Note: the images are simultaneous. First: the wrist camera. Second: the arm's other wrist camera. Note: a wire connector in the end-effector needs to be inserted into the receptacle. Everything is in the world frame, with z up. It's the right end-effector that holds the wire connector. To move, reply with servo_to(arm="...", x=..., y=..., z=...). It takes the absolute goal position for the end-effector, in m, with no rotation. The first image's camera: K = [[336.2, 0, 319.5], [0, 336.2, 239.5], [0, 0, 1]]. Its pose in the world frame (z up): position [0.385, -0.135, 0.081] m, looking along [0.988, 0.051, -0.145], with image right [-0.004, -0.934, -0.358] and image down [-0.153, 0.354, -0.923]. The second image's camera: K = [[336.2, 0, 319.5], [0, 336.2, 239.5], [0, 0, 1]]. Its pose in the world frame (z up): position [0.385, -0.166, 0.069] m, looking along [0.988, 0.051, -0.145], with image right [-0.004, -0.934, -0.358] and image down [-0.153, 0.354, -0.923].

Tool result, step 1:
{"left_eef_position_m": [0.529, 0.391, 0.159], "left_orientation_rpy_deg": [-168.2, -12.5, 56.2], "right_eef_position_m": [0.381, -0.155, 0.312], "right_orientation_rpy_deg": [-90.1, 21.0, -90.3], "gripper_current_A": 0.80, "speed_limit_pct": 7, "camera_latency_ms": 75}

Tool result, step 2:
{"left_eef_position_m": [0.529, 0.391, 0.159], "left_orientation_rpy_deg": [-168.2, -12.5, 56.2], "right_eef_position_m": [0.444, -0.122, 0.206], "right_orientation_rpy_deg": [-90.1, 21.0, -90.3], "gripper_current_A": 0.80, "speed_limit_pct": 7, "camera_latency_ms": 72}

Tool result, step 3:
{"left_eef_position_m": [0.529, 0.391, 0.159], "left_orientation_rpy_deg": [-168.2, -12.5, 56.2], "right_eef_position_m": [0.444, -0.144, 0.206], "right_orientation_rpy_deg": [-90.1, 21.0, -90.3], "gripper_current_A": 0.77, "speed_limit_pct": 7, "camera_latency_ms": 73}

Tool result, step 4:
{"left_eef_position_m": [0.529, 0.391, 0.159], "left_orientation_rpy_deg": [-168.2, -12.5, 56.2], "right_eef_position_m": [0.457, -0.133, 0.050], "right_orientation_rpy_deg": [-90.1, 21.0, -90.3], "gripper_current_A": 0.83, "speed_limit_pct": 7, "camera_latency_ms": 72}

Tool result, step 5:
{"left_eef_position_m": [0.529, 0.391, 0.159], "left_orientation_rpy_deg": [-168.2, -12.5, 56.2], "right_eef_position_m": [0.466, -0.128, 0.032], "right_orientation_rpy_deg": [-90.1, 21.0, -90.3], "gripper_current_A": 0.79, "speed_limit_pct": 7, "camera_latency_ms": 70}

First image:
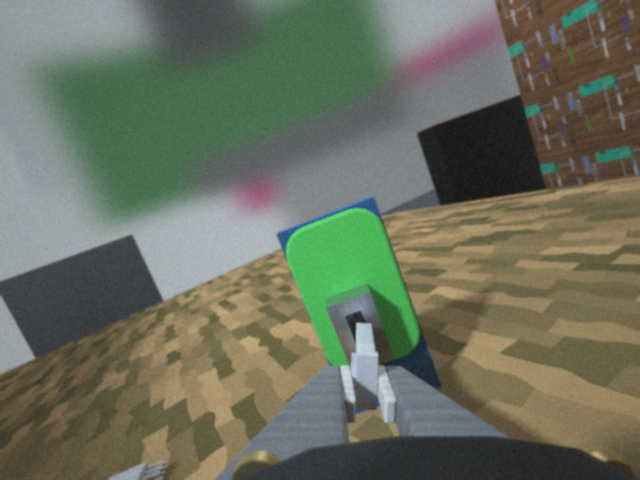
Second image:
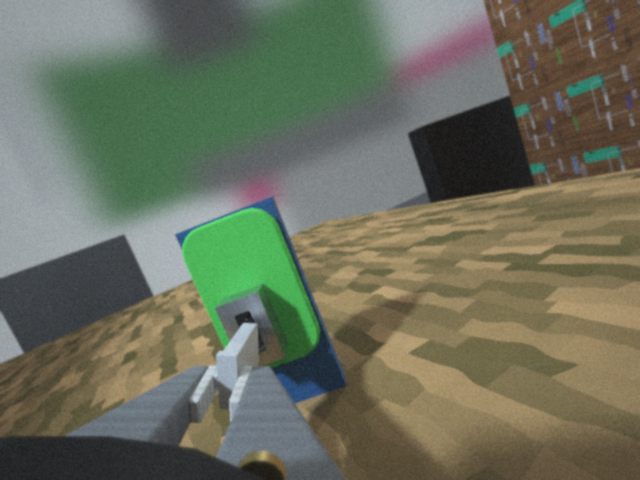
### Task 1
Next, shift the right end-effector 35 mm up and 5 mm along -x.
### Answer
servo_to(arm="right", x=0.461, y=-0.128, z=0.067)
